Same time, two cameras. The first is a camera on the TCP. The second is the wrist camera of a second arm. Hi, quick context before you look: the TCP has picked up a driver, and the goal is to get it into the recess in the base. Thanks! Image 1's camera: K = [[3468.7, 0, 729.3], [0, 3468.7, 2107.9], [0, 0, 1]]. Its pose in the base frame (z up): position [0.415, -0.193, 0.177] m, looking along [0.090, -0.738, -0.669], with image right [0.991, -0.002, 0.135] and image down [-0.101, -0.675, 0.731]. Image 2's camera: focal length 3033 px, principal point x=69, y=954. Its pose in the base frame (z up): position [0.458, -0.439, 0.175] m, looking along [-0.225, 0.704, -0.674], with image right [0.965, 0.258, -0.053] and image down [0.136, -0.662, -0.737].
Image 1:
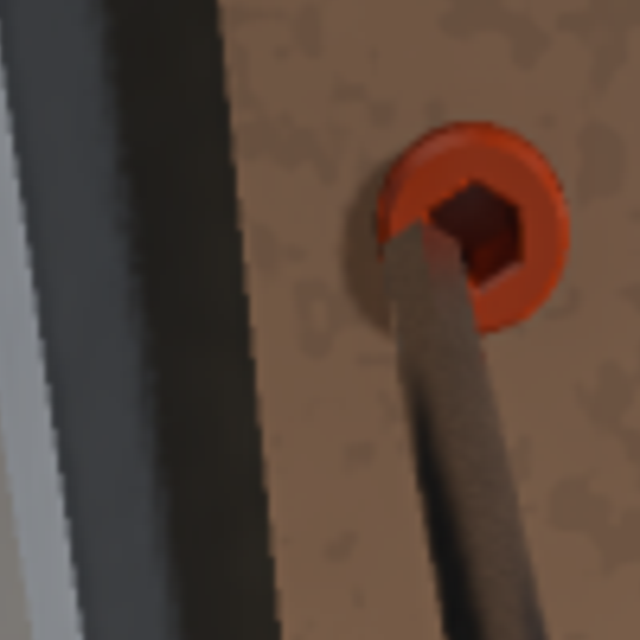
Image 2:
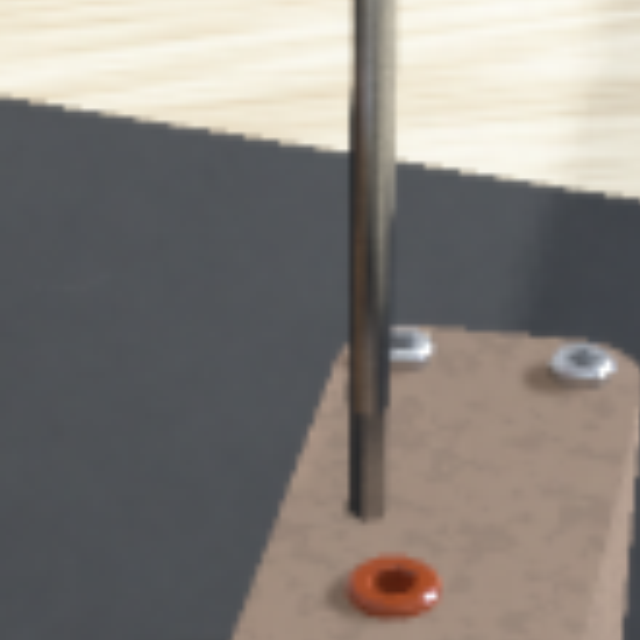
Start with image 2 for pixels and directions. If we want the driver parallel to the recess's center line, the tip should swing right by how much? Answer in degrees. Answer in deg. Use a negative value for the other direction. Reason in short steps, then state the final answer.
Tip at x=367, y=512
30 mm back along its center line: x=372, y=164
If it were straight, that would be at x=372, y=164
The difference has a component of 0.0 px right
At about 13.99 px/mm, that's 0.0 / 13.99 = 0.0 mm
Its rear end leans asin(0.0 / 30) = 0° that way
Final answer: 0
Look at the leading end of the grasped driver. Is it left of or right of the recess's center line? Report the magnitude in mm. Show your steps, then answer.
Tip at x=367, y=512, recess at x=393, y=579
Gap along the axis ≈ 5.3 mm
Pushed straight in, it lands at x=366, y=568
Its miss has a component of 27.8 px left
Scale that way ≈ 12.64 px/mm
Offset = 27.8 / 12.64 = 2.2 mm
Final answer: left, 2.2 mm
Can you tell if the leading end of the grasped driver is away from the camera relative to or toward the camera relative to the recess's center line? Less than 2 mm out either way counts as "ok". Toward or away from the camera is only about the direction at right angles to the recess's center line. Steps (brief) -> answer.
Image 2: tip at x=367, y=512, recess at x=393, y=579
Image 1: tip at x=420, y=263, recess at x=475, y=238
Let g be the gap along the axis, d the offset away from image 2's camera, and s the offset to the right in image 2
s ≈ -2.2 mm
In image 2 it looks 5.2 mm out along the axis: 0.81 g + 0.58 d = 5.2
In image 1 it looks 0.4 mm out along the axis: 0.33 g - 0.94 d + 0.01 s = 0.4
Solving: g = 5.4 mm, d = 1.4 mm
Final answer: ok
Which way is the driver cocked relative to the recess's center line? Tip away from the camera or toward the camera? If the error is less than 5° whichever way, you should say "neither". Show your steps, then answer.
If it were straight, the driver would be seen about 56° from end-on
It's seen about 56° from end-on
Its rear end leans 56 - 56 = 0°
Final answer: neither
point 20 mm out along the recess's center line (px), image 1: x=524, y=451
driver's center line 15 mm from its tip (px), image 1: x=453, y=427
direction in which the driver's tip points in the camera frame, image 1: [-0.14, -0.73, 0.67]
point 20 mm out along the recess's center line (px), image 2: x=398, y=360
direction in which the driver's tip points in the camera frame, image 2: [0.05, 0.74, 0.67]
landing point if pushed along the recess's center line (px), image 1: x=410, y=211
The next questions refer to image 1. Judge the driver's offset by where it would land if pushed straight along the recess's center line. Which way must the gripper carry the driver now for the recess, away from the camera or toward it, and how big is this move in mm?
Away from the camera, 1.5 mm.
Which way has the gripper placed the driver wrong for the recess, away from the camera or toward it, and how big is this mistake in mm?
Toward the camera, 1.5 mm.
